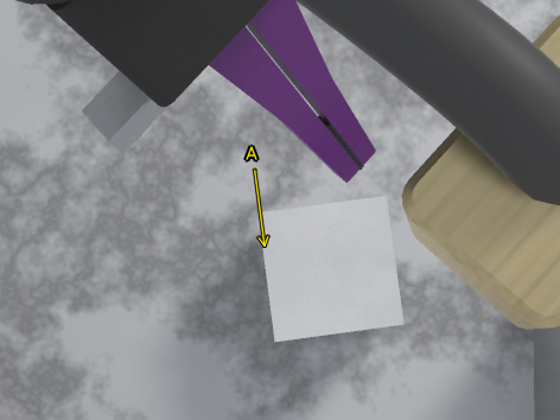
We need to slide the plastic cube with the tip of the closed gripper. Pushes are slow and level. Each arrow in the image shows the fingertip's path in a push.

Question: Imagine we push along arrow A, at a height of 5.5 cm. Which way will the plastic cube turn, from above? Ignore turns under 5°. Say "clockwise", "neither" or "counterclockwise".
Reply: counterclockwise
